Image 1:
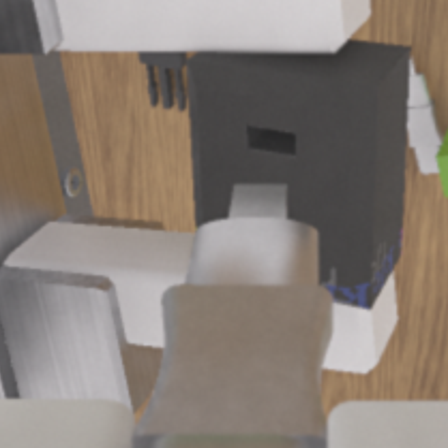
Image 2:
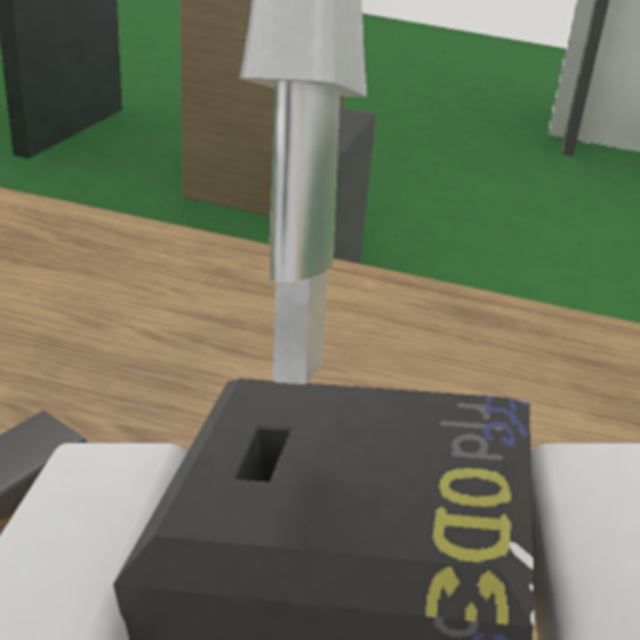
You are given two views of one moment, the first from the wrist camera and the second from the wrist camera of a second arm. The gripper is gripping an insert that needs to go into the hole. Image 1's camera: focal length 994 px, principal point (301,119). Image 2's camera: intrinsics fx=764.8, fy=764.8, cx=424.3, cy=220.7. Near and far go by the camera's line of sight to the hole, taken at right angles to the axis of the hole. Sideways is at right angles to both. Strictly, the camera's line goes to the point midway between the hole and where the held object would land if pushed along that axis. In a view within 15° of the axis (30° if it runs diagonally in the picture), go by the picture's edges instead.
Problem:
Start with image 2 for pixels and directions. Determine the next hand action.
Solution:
Tilt the insert's back end 7 deg left and 19 deg closer to the camera, pivoting on its tip. Move the insert 3.4 mm left and 0.6 mm closer to the camera. Then guide it straight in.

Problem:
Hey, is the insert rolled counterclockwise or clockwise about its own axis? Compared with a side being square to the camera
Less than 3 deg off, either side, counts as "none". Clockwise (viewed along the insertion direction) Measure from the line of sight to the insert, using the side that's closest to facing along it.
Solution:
clockwise
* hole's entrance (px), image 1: (270,141)
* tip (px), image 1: (261,193)
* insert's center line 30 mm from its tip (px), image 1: (241,375)
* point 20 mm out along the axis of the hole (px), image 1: (190,224)
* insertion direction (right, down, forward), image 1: [0.36, -0.38, 0.85]
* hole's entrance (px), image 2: (263,452)
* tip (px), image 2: (299,373)
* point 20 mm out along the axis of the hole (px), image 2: (237,228)
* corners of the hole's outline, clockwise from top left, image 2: (258,427), (290,429), (269,480), (234,477)
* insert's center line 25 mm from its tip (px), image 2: (311,48)
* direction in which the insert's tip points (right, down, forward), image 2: [-0.05, 0.99, 0.09]
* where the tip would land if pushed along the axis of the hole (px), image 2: (305,441)
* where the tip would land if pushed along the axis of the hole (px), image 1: (284,167)
